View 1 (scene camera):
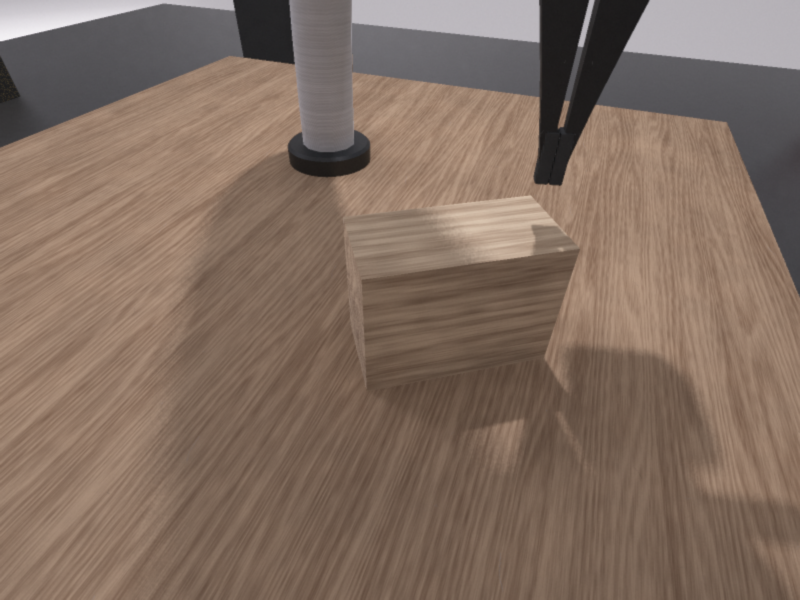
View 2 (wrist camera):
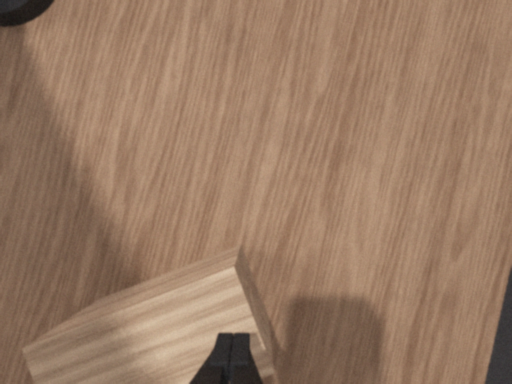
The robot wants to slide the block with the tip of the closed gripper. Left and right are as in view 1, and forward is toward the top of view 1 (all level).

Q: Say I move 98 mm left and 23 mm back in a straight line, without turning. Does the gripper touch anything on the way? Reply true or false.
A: false
